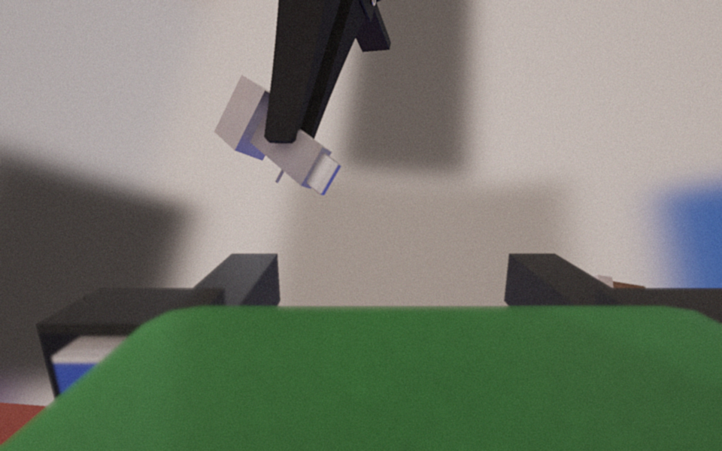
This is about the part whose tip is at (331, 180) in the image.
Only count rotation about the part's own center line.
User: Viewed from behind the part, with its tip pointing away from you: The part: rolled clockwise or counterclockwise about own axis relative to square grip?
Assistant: Clockwise
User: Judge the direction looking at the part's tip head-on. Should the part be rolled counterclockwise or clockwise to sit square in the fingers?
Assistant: Clockwise
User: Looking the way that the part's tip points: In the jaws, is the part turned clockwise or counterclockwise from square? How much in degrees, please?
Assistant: Clockwise, 13.3°
